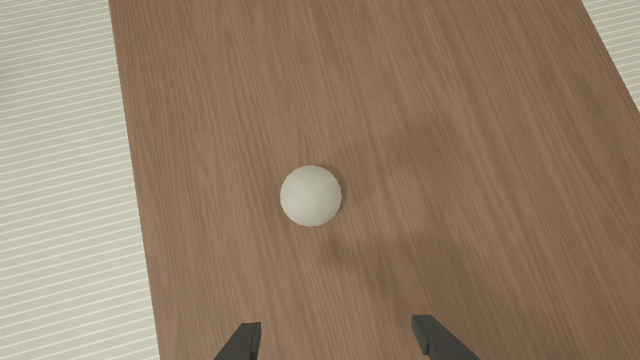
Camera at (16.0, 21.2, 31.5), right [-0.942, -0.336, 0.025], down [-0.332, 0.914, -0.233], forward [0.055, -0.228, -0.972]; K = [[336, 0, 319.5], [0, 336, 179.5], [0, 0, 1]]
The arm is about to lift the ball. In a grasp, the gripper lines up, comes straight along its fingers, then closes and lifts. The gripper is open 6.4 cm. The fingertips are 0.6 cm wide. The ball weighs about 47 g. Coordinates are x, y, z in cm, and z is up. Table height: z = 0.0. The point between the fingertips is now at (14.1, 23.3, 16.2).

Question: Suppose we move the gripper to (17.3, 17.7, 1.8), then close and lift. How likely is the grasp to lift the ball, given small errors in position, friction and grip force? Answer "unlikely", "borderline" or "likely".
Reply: borderline
